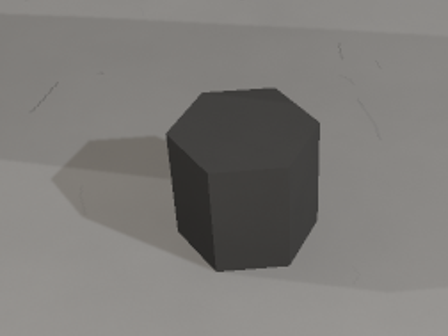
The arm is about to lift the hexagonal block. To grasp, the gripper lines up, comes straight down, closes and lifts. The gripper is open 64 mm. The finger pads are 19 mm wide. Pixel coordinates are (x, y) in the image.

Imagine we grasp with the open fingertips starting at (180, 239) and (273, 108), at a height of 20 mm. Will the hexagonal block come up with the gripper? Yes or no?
Yes
